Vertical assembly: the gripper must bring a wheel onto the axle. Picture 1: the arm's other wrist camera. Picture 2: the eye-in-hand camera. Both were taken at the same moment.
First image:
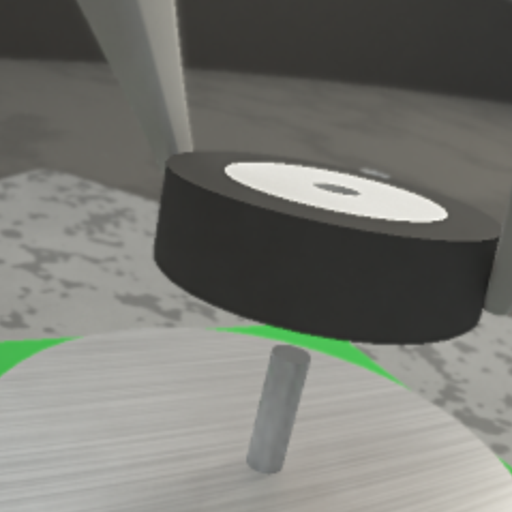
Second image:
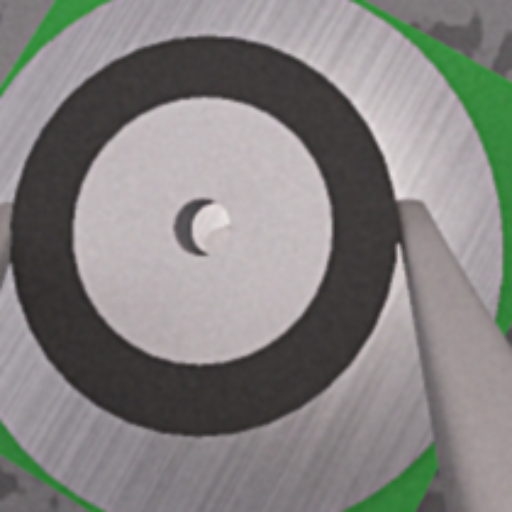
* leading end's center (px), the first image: (317, 280)
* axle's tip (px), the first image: (291, 353)
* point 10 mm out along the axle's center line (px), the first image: (305, 300)
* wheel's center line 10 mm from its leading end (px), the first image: (329, 222)
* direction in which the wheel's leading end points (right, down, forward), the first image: [-0.21, 0.94, 0.28]
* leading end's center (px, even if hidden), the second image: (217, 229)
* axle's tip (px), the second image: (223, 247)
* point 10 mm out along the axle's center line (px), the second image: (218, 249)
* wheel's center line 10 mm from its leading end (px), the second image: (207, 227)
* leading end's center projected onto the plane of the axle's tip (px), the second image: (223, 227)
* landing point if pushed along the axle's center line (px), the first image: (300, 348)

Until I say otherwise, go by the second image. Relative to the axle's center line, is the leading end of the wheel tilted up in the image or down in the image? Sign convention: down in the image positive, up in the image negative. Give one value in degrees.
+2

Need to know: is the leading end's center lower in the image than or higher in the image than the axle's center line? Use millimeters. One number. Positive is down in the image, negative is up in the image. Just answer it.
-3.2

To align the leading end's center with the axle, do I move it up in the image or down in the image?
down

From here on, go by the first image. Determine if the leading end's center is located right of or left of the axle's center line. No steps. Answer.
right

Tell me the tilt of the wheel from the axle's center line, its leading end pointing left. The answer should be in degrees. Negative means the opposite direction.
-3

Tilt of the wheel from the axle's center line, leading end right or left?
right
